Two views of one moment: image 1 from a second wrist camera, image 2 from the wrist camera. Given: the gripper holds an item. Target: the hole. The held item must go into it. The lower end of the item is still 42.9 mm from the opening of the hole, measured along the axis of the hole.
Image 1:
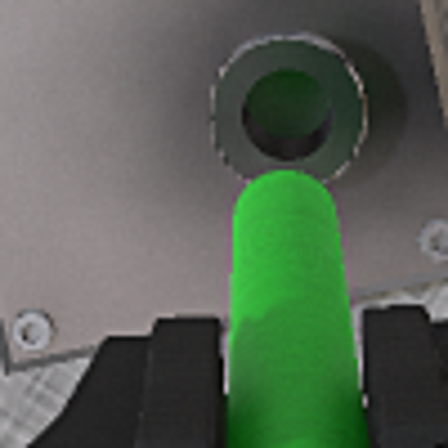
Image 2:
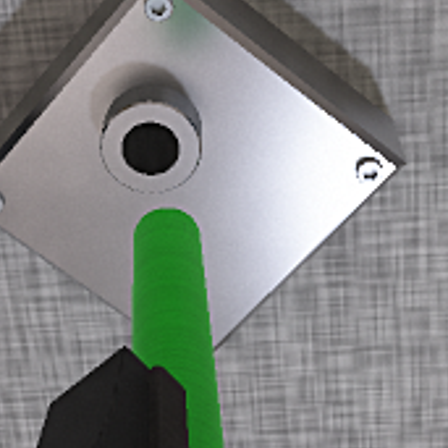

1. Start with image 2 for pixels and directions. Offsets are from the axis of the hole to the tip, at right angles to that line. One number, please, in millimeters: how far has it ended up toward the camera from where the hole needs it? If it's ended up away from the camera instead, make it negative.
+4.4 mm
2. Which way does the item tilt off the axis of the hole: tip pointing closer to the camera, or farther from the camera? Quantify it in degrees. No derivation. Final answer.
farther, 4.8 degrees
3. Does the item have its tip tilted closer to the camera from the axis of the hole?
no
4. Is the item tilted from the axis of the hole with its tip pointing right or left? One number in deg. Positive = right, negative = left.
-2.9
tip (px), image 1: [285, 220]
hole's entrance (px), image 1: [287, 115]
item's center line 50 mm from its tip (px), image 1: [293, 374]
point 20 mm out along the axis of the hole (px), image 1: [285, 135]
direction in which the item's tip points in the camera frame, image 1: [-0.03, -0.26, 0.97]
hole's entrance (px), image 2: [150, 148]
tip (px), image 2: [166, 238]
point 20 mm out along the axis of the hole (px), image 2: [145, 195]
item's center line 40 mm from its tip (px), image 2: [173, 363]
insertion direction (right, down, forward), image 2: [0.06, -0.42, 0.90]
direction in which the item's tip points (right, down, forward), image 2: [0.00, -0.35, 0.94]
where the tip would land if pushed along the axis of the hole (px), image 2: [174, 130]
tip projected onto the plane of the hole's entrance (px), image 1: [289, 164]
